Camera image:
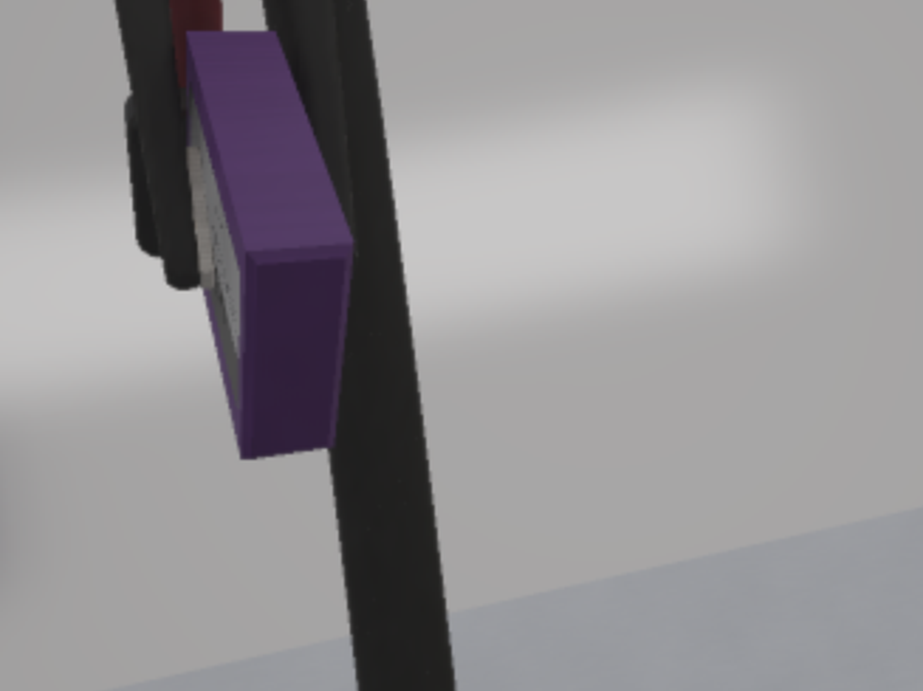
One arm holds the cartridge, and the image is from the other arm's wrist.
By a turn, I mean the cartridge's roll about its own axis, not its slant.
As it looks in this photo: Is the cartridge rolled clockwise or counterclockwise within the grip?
Clockwise
